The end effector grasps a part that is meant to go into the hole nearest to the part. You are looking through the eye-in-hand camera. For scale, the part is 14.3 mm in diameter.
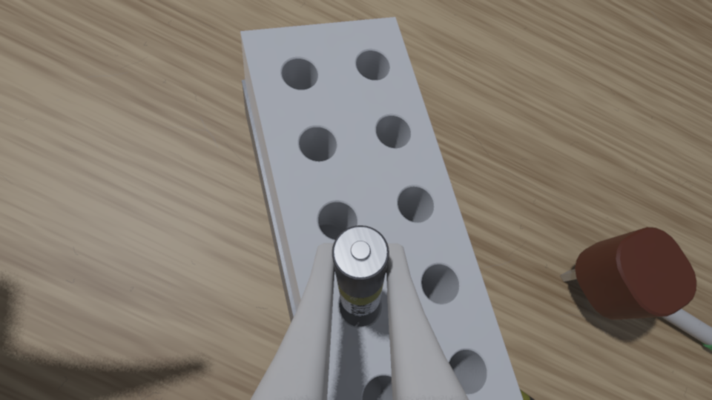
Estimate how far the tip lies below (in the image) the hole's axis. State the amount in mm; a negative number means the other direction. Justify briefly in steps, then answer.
Tip at (360, 295), hole at (360, 305)
Gap along the axis ≈ 3.2 mm
Pushed straight in, it lands at (358, 296)
Its miss has a component of 8.8 px up in the image
Scale that way ≈ 2.85 px/mm
Offset = 8.8 / 2.85 = 3.1 mm
=> -3.1
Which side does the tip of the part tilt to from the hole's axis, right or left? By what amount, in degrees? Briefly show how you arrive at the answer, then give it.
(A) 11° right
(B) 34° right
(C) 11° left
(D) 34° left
Tip at (360, 295)
50 mm back along its center line: (360, 251)
If it were straight, that would be at (399, 274)
The difference has a component of 37.8 px left
At about 3.96 px/mm, that's 37.8 / 3.96 = 9.5 mm
Its tail end leans asin(9.5 / 50) = 11° that way, so its tip points right
=> A
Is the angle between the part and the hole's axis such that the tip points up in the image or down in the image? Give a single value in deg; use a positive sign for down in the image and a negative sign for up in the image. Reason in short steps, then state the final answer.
Tip at (360, 295)
50 mm back along its center line: (360, 251)
If it were straight, that would be at (399, 274)
The difference has a component of 23.1 px up in the image
At about 4.04 px/mm, that's 23.1 / 4.04 = 5.7 mm
Its tail end leans asin(5.7 / 50) = 7° that way, so its tip points down in the image
=> 7
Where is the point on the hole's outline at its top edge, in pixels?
(360, 284)
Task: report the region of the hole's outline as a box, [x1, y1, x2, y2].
[339, 284, 380, 326]
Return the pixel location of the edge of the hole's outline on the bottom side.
(360, 326)
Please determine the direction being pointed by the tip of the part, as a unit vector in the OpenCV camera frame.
[0.01, 0.41, 0.91]
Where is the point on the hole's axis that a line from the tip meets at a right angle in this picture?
(361, 304)
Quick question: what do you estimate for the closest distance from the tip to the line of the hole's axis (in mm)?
3.1
